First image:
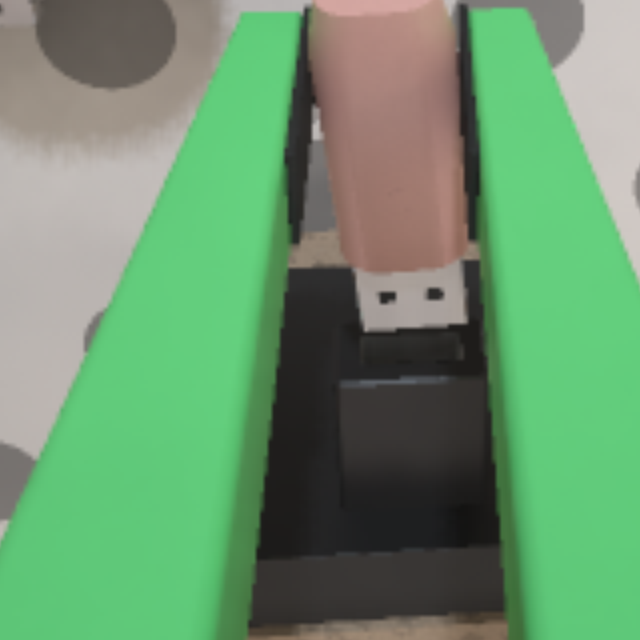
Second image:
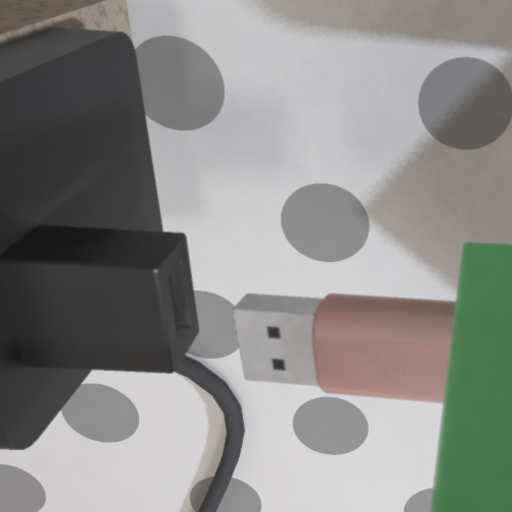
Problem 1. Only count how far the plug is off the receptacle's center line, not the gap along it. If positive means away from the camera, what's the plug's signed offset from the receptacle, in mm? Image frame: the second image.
-5.6 mm
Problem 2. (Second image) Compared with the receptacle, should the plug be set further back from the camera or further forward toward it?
Further back
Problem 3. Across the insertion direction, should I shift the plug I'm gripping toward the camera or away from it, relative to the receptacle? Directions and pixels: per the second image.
I should shift it away from the camera.
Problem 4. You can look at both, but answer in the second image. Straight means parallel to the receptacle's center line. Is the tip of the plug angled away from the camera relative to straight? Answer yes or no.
yes
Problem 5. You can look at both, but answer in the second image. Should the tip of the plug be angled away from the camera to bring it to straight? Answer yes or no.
no
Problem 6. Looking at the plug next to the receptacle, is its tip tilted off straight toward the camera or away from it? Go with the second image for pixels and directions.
Its tip is tilted off away from the camera.
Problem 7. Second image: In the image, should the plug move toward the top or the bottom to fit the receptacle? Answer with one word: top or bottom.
top
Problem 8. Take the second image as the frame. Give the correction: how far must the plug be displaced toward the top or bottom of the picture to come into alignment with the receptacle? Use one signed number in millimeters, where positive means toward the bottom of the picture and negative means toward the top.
-4.4 mm
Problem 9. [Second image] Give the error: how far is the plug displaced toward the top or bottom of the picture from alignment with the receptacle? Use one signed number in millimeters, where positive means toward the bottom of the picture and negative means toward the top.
+4.4 mm
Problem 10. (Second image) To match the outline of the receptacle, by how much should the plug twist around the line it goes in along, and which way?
Anticlockwise, 2°.
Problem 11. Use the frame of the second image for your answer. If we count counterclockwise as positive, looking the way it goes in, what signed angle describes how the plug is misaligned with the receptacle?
-2°
